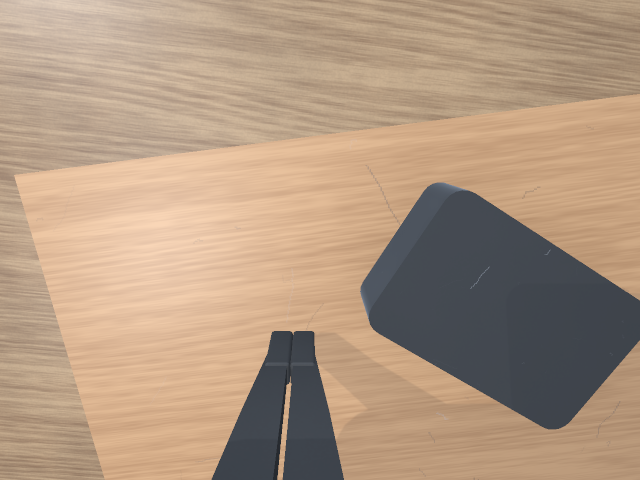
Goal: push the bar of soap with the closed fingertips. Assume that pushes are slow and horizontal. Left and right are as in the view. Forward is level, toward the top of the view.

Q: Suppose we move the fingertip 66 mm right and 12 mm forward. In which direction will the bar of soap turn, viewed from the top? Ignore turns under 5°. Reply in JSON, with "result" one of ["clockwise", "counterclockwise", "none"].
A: {"result": "clockwise"}

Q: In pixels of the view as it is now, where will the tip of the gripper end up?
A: (468, 308)

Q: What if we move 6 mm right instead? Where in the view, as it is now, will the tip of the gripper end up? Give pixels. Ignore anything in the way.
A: (309, 340)

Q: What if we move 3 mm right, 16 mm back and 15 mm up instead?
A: (299, 401)
